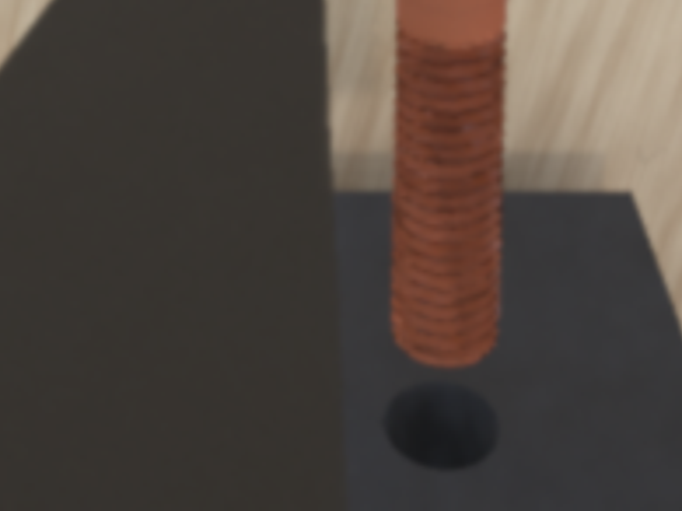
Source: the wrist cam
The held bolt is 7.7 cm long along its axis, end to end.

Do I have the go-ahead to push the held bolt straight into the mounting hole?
Yes. It's lined up and straight, so push it straight in.
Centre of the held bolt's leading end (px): [444, 331]
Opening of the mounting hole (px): [441, 424]
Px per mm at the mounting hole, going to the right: 8.8
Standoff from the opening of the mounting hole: 13 mm
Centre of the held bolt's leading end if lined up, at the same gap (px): [444, 331]
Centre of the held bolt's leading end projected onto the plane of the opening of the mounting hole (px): [441, 424]
